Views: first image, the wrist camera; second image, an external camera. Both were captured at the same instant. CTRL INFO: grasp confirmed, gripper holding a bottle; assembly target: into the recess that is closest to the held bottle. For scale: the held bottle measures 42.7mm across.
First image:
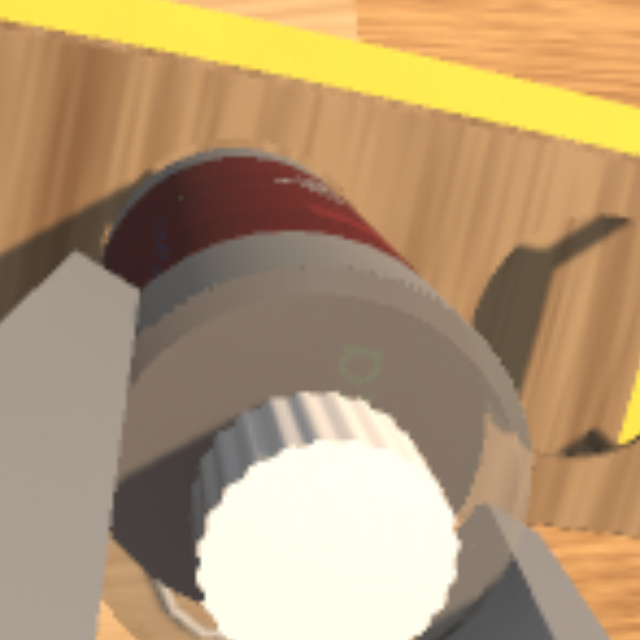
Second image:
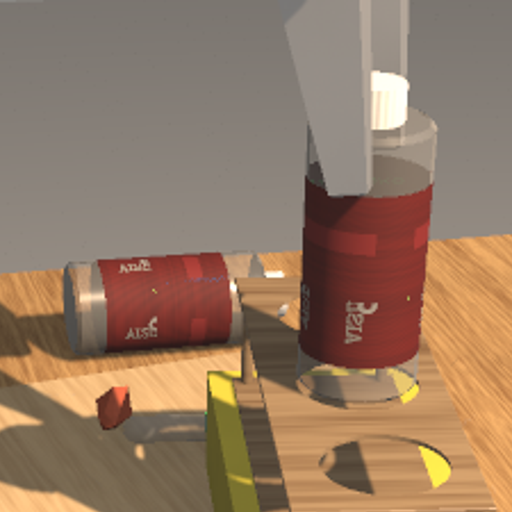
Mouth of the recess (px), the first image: (234, 273)
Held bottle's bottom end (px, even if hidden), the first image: (232, 278)
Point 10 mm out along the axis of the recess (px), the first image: (239, 287)
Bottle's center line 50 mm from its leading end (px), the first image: (263, 368)
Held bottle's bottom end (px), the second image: (356, 380)
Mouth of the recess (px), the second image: (357, 383)
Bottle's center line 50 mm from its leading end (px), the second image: (365, 243)
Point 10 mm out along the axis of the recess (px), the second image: (359, 357)
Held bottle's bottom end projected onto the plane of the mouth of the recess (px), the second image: (356, 383)
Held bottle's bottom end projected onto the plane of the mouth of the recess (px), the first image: (232, 276)
